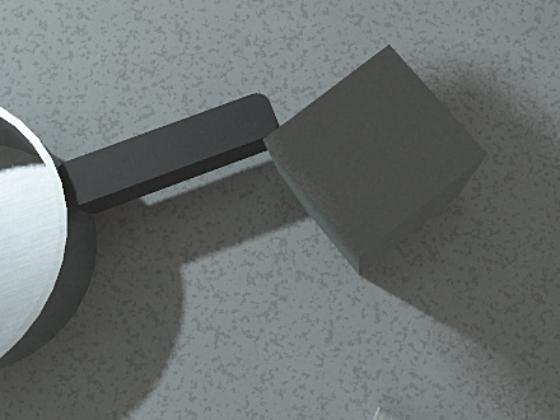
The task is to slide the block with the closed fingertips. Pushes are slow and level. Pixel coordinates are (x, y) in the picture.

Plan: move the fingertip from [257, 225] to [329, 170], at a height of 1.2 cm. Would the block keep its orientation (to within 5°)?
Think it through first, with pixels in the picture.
In the picture, it goes mostly right.
The center of mass is at [372, 171]. Projected to the push's height, it's at [371, 183].
The push's line passes above the center of mass.
Pushing right, above the center of mass, turns it clockwise.
Answer: No
